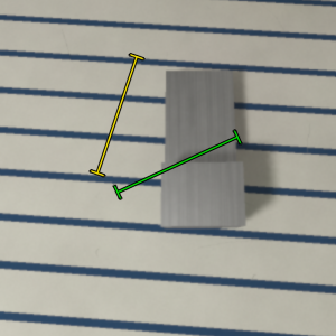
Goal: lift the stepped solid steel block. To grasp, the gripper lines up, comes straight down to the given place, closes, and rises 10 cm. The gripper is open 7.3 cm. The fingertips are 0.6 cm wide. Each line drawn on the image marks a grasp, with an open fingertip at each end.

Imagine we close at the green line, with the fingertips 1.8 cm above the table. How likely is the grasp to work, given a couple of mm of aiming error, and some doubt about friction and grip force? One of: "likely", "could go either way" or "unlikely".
unlikely
